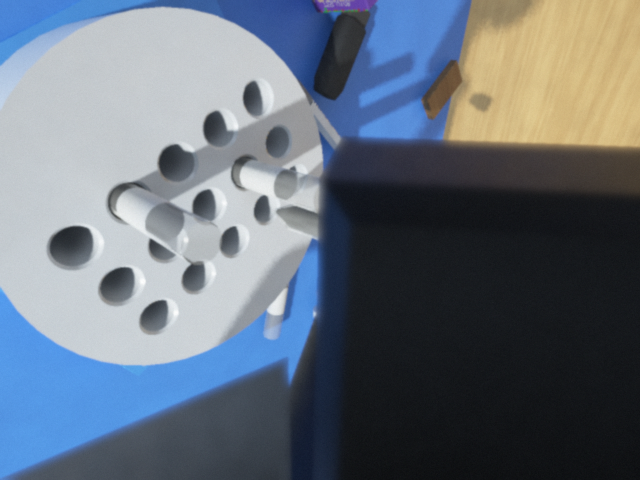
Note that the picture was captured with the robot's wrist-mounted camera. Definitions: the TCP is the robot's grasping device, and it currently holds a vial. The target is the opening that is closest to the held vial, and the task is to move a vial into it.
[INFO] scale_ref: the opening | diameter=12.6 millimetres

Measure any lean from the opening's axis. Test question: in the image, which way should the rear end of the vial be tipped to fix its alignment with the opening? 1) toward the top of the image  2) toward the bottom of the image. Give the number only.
2

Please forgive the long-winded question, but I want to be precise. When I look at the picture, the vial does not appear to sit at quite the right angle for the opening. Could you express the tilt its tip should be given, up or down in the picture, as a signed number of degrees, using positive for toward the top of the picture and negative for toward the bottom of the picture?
+2°

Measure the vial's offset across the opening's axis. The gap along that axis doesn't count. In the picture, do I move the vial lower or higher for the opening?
Move it lower in the picture.

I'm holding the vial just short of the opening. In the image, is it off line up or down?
up

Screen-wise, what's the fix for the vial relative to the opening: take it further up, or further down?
Take it further down on the screen.
